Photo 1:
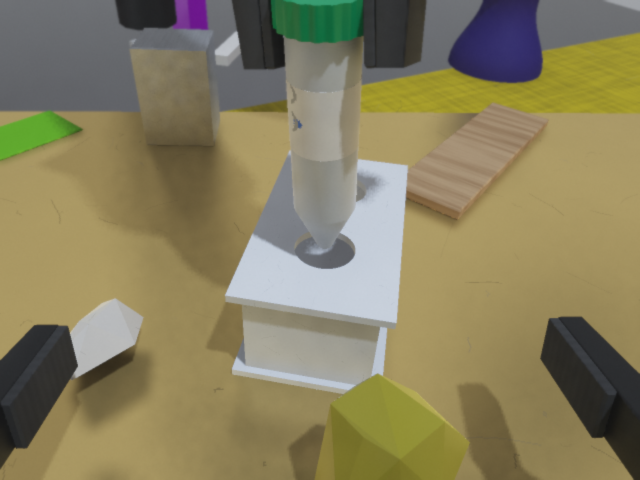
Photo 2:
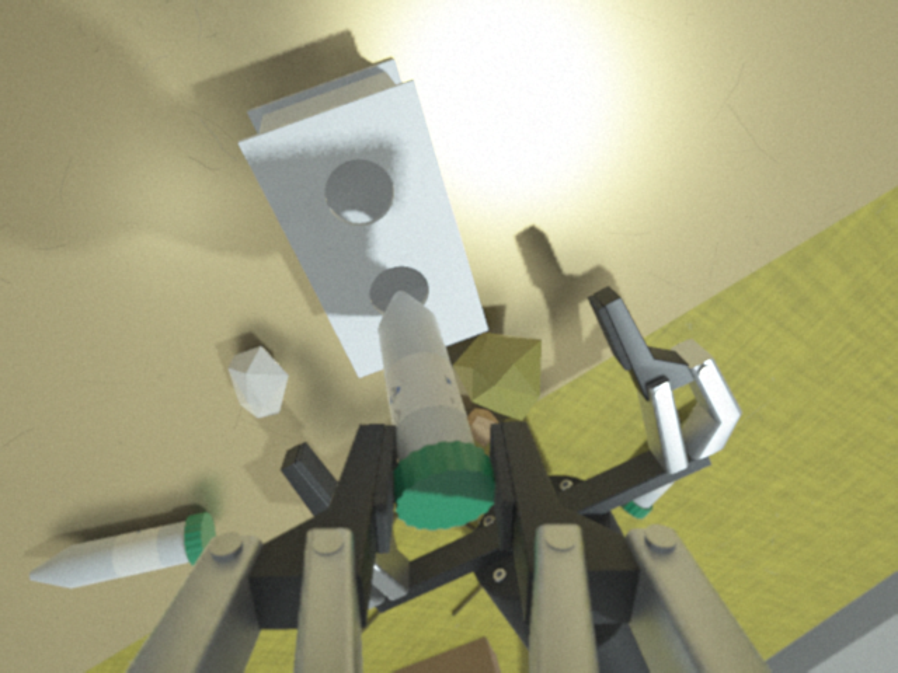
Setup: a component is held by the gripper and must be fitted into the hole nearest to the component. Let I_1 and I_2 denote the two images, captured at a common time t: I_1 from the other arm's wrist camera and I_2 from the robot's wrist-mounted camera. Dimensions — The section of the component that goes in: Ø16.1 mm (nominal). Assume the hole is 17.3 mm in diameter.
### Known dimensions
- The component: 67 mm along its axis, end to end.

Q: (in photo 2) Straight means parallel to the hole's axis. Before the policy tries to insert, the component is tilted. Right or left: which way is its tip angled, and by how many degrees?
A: Right, 2 degrees
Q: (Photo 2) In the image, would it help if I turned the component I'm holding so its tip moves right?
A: No
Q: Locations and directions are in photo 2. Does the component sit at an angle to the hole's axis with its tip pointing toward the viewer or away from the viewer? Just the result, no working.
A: toward
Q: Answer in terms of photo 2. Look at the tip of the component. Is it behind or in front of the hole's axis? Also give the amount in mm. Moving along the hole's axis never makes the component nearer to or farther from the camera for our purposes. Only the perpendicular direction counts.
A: behind, 0.2 mm
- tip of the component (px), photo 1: [325, 243]
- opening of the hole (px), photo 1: [325, 248]
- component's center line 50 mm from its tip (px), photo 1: [323, 73]
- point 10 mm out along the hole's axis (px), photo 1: [327, 219]
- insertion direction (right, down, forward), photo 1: [-0.05, 0.78, 0.63]
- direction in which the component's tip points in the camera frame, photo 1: [0.02, 0.73, 0.68]
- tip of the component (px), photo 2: [400, 296]
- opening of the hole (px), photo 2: [399, 293]
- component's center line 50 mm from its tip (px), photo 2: [432, 432]
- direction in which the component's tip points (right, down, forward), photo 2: [-0.20, -0.64, 0.74]
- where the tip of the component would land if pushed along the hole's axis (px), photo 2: [399, 293]
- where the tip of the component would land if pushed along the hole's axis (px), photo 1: [324, 248]
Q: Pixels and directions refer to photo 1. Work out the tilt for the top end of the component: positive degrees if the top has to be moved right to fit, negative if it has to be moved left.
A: +3°
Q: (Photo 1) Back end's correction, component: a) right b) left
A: a
